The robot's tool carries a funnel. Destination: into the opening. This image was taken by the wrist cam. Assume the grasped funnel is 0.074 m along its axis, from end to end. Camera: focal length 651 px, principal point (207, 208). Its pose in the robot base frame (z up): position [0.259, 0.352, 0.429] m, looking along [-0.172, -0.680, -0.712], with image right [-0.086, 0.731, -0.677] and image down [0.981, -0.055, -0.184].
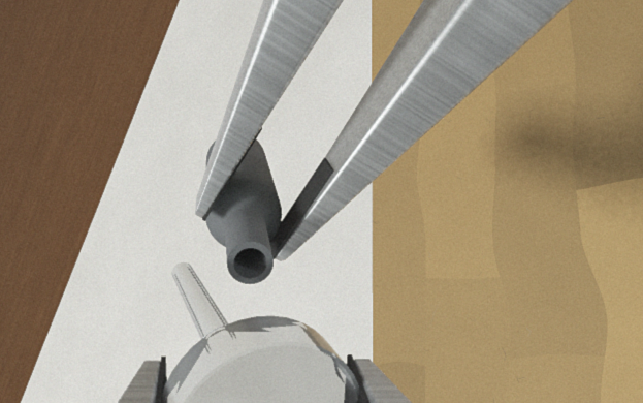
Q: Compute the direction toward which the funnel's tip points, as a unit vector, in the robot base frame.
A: [-0.46, -0.79, -0.41]
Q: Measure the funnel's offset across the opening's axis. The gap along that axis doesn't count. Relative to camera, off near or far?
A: Far
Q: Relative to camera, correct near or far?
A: Near
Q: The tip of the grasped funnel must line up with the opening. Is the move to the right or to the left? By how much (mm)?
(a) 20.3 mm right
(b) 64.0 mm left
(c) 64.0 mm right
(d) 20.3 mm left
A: a
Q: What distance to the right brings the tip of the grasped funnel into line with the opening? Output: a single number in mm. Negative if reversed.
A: 20.3
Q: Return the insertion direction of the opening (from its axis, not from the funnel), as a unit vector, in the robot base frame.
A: [-0.49, -0.62, -0.61]
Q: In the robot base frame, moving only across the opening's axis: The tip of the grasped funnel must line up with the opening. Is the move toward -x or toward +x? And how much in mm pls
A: -x, 2.7 mm
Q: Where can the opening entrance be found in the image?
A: (250, 263)
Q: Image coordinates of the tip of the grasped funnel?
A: (182, 272)
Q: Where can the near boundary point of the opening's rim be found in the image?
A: (250, 247)
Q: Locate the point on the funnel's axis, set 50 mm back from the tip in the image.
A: (232, 364)
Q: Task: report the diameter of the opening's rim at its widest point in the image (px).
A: 33 px
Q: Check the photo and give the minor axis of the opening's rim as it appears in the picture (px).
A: 30 px
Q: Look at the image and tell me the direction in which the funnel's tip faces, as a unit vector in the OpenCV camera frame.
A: [-0.26, -0.33, 0.91]
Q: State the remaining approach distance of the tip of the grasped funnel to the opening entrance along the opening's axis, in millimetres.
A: 3.9 mm
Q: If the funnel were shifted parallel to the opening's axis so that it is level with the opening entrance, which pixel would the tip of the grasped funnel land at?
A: (182, 266)
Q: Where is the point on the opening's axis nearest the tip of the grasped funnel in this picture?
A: (250, 268)
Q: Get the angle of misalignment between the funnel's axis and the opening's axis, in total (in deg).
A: 16°
